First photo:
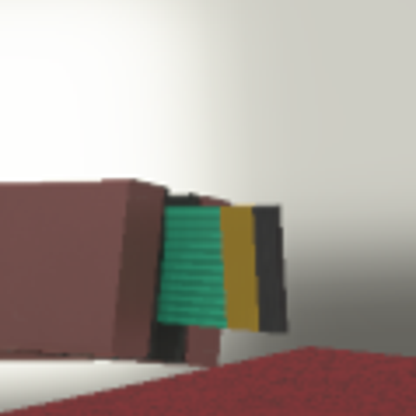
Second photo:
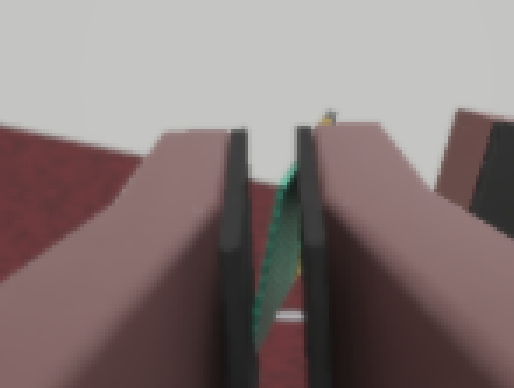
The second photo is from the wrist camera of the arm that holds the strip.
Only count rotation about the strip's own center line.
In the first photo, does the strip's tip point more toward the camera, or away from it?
toward
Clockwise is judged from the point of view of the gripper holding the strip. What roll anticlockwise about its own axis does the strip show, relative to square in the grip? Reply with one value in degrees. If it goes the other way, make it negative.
-13
